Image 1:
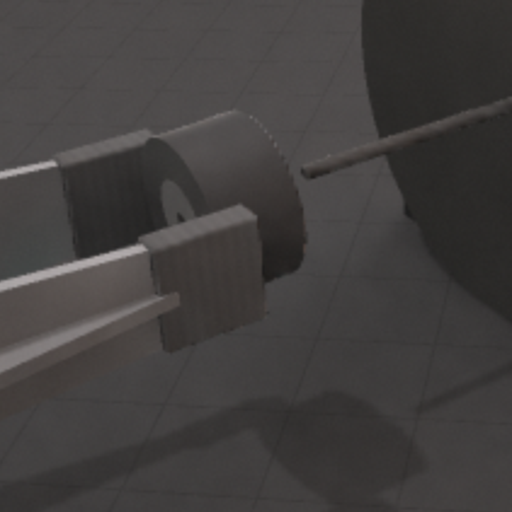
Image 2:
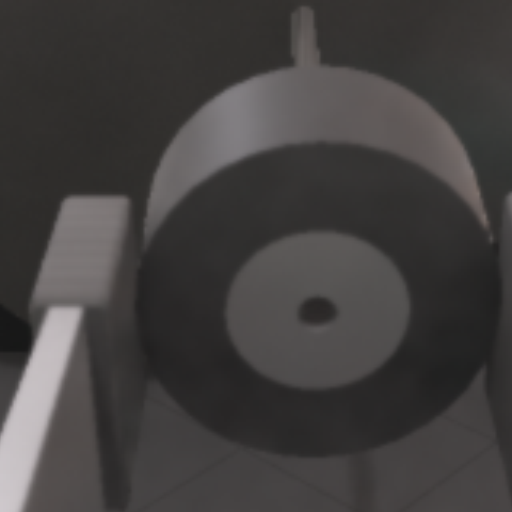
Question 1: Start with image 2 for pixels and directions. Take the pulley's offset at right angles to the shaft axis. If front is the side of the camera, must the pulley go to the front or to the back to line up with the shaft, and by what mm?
To the front, 1 mm.
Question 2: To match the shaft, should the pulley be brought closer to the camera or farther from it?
Closer
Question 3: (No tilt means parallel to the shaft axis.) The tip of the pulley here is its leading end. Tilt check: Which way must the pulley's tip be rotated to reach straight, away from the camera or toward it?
The tip must be rotated 2° away from the camera.
